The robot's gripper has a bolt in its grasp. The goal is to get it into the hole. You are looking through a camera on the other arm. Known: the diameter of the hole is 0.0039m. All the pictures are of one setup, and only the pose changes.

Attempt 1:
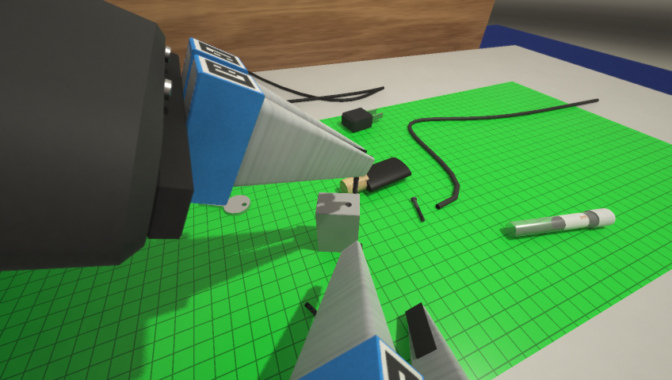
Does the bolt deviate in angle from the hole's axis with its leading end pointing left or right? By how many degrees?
Left, 1°
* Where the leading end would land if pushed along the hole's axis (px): (354, 204)

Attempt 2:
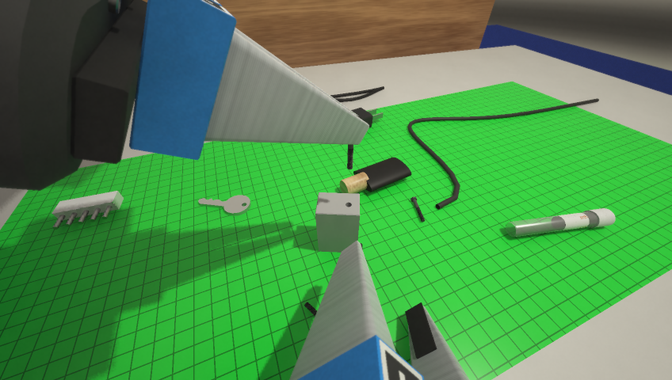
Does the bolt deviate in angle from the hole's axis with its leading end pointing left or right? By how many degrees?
0°
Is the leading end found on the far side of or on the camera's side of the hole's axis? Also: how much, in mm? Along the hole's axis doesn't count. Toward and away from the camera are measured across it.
0.0 mm
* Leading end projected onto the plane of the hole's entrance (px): (348, 204)

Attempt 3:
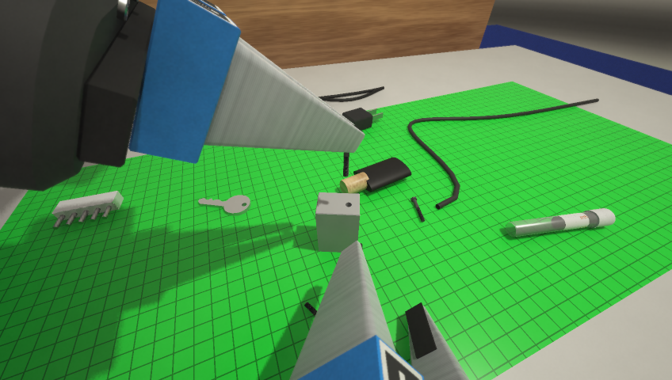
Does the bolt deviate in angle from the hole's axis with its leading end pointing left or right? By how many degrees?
Left, 1°
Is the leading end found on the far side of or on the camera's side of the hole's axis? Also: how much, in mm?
Camera's side, 1.0 mm
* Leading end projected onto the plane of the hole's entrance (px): (345, 205)

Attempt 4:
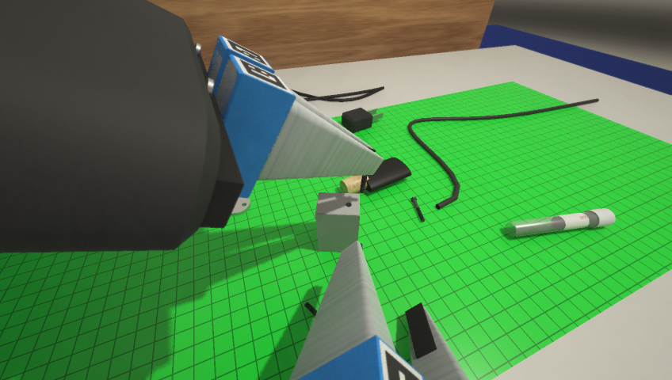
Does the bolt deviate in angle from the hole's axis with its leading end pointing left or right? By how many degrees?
Left, 3°
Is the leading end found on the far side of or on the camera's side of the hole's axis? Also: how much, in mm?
Far side, 4.0 mm
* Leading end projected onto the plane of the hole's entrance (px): (361, 200)
